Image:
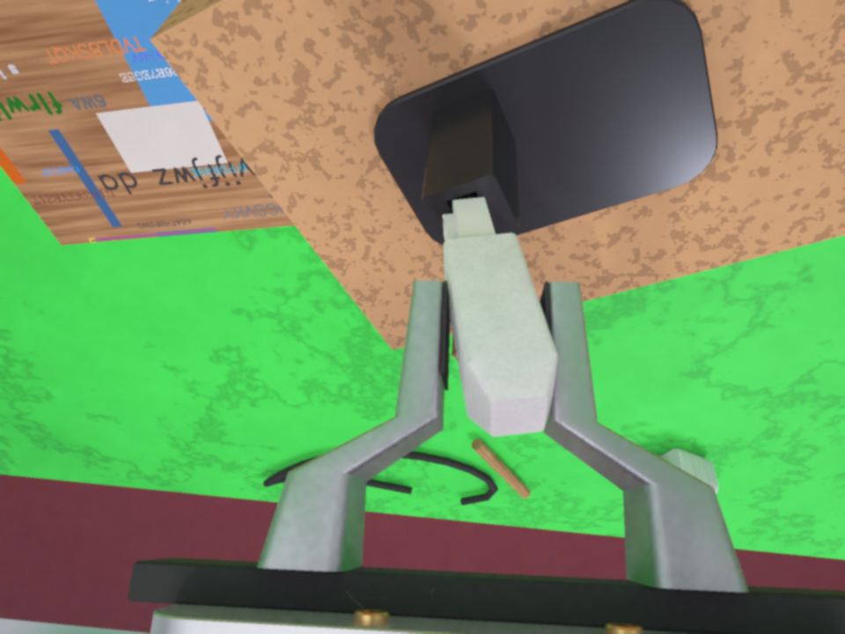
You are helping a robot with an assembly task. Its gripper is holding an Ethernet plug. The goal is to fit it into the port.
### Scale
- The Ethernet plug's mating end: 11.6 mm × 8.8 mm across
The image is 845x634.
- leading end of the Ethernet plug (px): (468, 221)
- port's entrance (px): (471, 216)
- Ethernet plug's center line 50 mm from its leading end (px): (515, 403)
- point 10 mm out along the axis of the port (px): (470, 248)
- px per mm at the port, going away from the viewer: 3.7
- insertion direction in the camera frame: [0.07, -0.74, 0.67]
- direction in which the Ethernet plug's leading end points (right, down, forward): [-0.09, -0.68, 0.73]
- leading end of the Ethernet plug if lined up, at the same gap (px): (471, 220)
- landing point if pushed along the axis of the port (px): (468, 218)

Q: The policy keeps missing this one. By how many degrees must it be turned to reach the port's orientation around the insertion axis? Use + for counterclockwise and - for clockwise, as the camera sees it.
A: 22°

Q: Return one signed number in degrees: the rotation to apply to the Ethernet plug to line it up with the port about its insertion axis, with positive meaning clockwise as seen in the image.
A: -22

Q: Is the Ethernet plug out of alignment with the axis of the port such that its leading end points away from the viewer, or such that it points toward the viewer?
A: away
